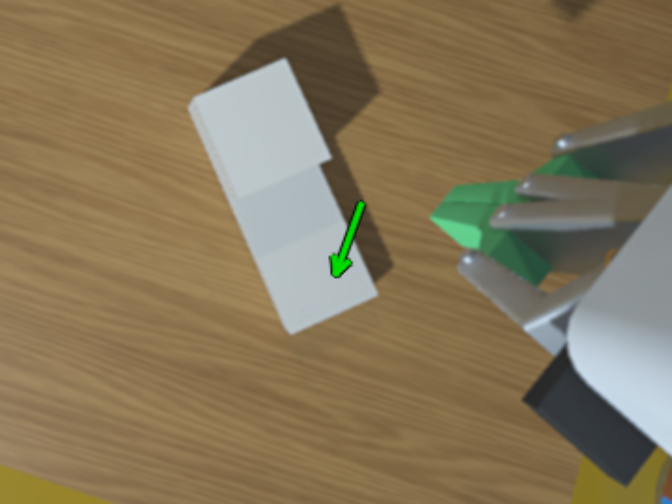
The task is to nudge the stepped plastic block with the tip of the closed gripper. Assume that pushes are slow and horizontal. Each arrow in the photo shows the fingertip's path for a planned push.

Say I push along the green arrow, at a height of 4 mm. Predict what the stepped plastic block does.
It slides, and turns clockwise by about 15° (seen from above).

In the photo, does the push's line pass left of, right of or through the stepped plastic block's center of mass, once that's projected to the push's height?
Right of it

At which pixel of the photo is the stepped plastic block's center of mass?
(270, 170)

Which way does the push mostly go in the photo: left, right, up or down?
down
